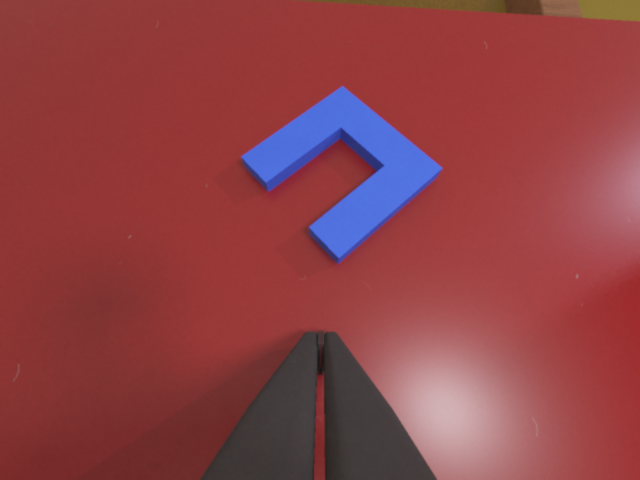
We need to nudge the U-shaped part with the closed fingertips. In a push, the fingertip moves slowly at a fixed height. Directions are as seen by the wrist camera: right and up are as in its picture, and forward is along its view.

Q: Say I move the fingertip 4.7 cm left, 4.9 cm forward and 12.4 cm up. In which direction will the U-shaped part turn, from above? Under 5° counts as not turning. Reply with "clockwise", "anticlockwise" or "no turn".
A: clockwise

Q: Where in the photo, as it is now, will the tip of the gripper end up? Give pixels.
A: [245, 124]

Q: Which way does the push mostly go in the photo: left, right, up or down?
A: up

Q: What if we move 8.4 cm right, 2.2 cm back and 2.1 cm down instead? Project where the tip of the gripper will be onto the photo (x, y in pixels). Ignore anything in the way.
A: [521, 411]

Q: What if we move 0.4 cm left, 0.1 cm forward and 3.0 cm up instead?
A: [311, 281]
